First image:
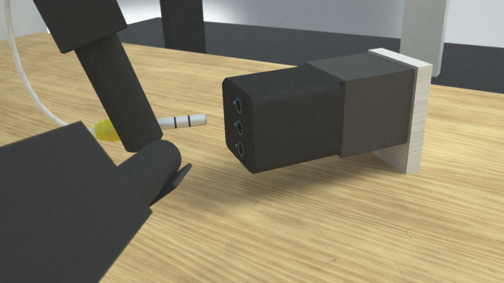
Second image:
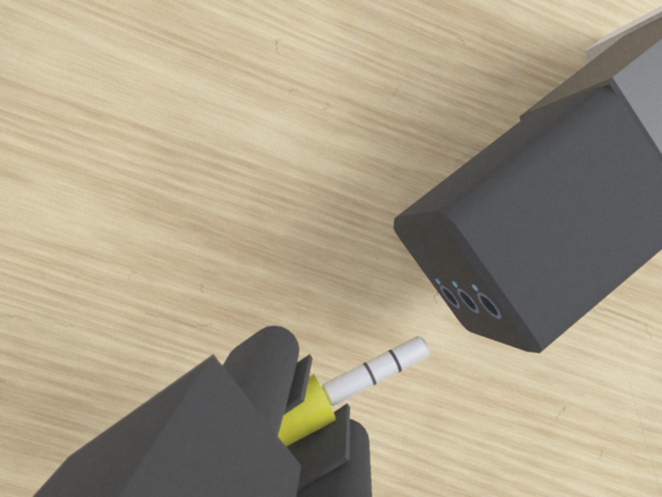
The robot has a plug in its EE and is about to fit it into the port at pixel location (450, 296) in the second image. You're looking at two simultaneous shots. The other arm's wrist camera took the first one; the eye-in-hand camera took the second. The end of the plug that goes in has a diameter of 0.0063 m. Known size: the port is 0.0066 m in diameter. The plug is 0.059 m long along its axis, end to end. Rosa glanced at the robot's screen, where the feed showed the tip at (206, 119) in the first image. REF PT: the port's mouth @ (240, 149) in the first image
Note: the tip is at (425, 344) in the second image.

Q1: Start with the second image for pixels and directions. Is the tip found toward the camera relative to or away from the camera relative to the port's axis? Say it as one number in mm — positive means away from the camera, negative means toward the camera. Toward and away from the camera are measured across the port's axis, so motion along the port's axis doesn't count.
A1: -21.2

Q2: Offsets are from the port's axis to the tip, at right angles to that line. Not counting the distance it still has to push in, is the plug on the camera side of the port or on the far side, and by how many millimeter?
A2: On the camera side, 21.2 mm.

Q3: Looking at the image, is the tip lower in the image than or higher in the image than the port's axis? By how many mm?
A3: lower, 6.2 mm

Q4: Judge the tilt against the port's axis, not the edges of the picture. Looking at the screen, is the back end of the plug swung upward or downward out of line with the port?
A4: upward
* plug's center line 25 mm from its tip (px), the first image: (160, 124)
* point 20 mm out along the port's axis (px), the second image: (399, 337)
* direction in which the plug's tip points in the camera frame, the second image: [0.89, -0.42, 0.16]
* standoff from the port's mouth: 19.0 mm
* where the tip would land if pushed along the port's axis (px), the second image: (479, 301)
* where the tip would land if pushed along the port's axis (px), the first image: (238, 113)

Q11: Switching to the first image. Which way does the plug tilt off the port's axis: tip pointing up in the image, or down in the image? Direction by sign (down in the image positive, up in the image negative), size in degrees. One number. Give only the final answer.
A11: 4

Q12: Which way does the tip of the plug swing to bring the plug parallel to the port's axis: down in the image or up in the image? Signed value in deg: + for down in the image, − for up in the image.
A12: -4

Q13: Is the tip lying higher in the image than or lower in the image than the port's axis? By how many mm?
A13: higher, 20.4 mm

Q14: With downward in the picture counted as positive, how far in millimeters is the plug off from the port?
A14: -20.4 mm
